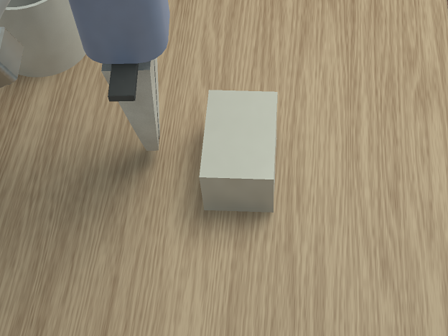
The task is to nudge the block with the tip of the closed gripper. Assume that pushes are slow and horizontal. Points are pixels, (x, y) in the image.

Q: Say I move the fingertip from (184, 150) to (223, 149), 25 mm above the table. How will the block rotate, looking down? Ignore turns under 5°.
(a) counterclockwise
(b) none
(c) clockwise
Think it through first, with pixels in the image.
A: In the image, it goes mostly right.
The center of mass is at (240, 150).
The push's line passes through the center of mass.
Pushing right, through the center of mass, slides it with almost no turn.
Answer: b
